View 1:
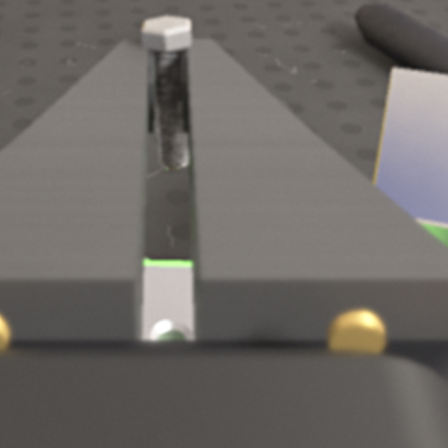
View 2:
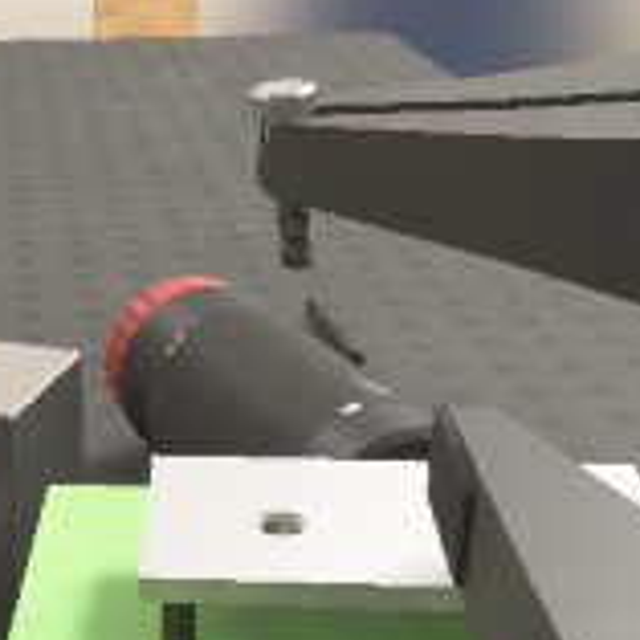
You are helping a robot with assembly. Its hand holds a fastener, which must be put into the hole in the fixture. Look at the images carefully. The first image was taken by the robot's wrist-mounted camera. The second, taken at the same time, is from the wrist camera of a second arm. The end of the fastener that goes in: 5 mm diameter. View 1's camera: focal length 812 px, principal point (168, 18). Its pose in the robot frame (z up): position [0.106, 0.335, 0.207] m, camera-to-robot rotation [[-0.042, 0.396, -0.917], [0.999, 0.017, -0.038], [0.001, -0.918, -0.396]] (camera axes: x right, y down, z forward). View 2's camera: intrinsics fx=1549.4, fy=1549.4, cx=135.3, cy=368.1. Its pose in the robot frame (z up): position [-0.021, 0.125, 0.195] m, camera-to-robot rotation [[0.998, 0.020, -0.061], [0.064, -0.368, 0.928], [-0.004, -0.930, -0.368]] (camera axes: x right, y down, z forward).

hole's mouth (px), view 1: (171, 336)
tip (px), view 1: (173, 162)
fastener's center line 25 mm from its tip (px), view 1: (166, 24)
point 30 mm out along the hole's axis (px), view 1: (171, 207)
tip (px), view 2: (295, 264)
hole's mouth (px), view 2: (281, 523)
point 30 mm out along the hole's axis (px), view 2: (287, 333)
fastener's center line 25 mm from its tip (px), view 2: (282, 88)
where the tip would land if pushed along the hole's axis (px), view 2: (286, 522)
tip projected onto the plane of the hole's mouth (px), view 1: (172, 339)
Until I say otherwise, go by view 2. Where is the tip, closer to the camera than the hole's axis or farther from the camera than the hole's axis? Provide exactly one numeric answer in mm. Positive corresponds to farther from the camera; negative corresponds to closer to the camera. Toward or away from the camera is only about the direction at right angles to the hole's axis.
0.3
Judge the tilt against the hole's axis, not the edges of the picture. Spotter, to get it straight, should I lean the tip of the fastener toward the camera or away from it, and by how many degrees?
Toward the camera, 3°
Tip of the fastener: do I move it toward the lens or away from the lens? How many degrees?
Toward the lens, 3°
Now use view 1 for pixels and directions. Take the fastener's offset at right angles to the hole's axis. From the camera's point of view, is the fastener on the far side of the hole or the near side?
The near side
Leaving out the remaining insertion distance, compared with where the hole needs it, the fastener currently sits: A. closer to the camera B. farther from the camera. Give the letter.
A
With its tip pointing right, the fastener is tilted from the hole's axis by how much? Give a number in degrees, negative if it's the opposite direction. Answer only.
3
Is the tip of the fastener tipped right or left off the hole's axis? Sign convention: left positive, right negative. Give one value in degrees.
-3
